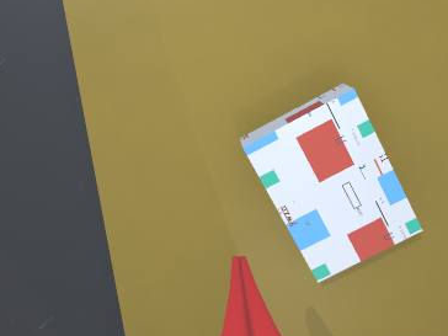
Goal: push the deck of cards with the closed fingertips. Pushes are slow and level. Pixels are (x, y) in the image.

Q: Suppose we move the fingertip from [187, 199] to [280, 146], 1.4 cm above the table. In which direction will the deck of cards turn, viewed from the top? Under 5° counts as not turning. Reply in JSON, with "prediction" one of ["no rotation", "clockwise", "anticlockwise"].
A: {"prediction": "clockwise"}
